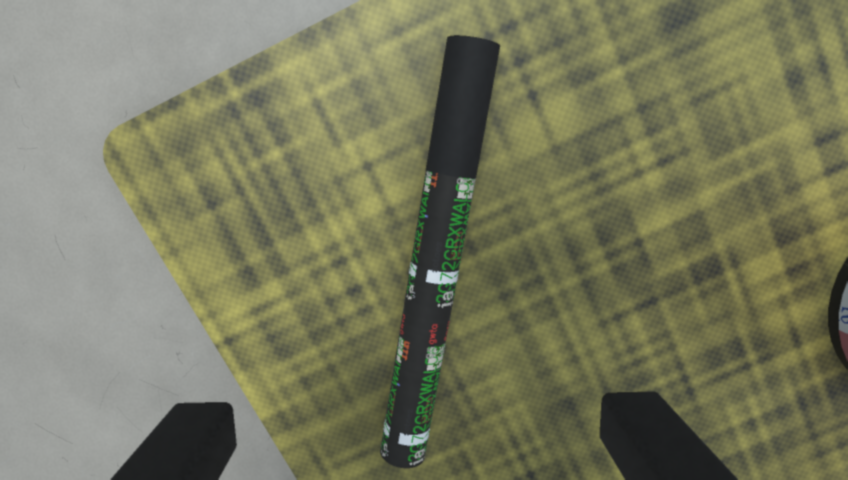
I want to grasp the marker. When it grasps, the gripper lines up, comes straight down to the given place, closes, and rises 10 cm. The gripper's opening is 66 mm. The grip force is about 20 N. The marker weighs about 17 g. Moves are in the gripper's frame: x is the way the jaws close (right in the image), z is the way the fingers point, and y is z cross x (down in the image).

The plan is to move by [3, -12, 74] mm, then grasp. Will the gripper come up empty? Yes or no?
Yes

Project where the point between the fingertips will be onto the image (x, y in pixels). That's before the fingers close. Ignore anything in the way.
[423, 256]

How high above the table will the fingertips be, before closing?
13 mm
